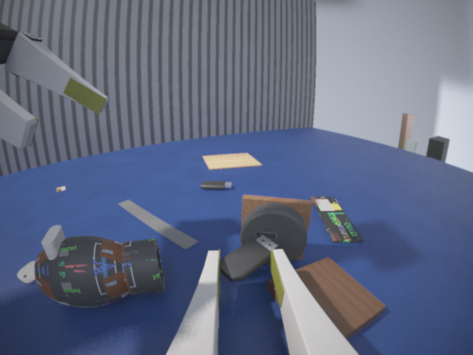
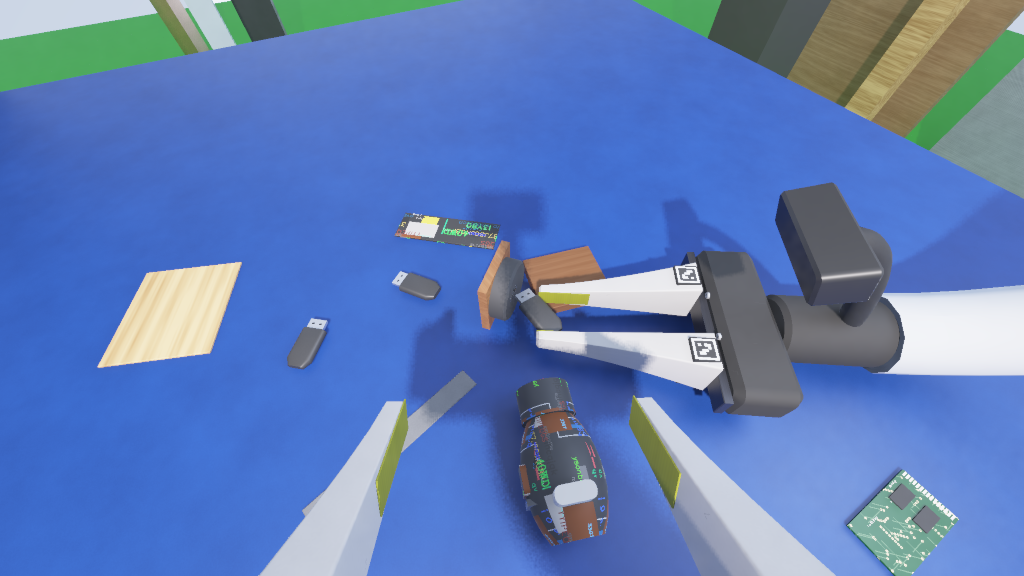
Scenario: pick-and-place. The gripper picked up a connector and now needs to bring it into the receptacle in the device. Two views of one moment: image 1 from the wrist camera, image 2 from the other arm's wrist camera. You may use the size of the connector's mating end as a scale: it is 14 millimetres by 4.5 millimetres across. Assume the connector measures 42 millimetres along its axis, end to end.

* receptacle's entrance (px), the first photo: (266, 235)
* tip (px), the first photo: (269, 242)
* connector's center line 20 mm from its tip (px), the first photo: (250, 256)
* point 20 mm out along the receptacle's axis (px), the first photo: (263, 252)
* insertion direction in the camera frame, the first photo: [0.20, -0.36, 0.91]
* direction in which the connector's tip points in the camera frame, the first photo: [0.72, -0.32, 0.62]
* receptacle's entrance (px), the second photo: (513, 293)
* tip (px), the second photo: (521, 293)
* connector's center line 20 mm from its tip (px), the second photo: (537, 311)
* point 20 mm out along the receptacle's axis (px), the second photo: (537, 300)
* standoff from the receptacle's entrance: 5.7 mm
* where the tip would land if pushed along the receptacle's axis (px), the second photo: (514, 291)
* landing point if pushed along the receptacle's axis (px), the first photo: (270, 237)

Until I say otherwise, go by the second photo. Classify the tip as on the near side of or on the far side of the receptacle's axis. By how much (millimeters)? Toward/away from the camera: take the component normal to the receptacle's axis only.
3.0 mm to the far side

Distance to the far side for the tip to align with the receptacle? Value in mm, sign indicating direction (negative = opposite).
-3.0

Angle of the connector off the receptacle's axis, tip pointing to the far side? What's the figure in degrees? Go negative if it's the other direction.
17

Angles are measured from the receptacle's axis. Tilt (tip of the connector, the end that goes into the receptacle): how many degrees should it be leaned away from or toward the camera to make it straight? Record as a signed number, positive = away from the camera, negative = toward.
-17°

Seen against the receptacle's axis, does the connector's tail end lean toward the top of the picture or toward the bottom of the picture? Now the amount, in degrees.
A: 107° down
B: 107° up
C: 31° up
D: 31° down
D

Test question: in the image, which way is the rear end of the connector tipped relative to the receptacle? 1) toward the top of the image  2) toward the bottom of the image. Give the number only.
2

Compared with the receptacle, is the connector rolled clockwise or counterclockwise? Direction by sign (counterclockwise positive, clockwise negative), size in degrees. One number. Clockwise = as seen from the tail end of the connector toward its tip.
-8
